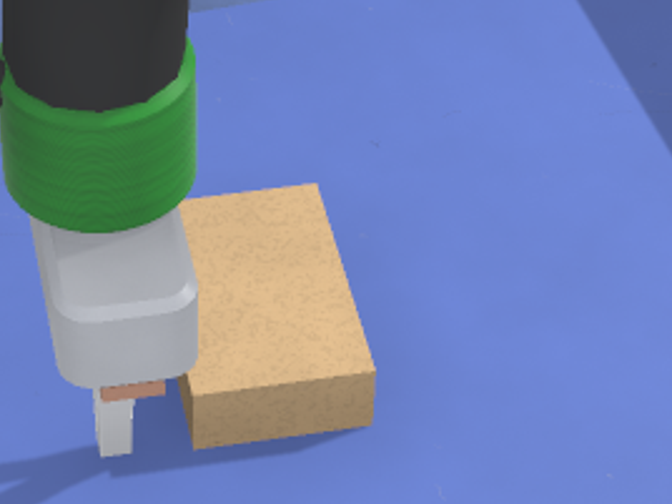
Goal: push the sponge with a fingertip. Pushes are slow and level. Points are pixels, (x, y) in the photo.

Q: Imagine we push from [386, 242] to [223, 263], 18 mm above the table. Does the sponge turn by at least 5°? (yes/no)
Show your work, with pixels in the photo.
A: In the photo, it goes mostly left.
The center of mass is at [256, 312]. Projected to the push's height, it's at [257, 303].
The push's line passes above the center of mass.
Pushing left, above the center of mass, turns it counterclockwise.
Answer: yes
